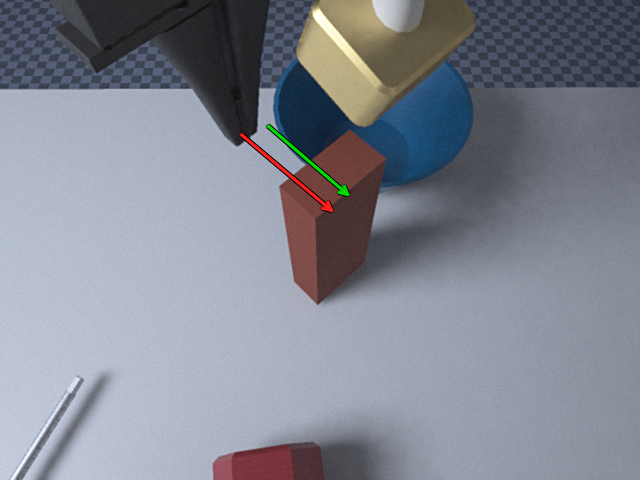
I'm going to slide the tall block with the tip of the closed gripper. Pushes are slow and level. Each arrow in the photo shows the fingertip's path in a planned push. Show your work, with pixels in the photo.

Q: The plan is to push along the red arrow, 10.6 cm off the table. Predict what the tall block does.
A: Center of mass: (331, 232)
Path: (241, 134) to (331, 210)
The push is 10.6 cm up, and the edge of the base is 1.3 cm past the center of mass.
Tipping takes table friction over about 0.1, and most tables have more.
Answer: It starts to tip over.
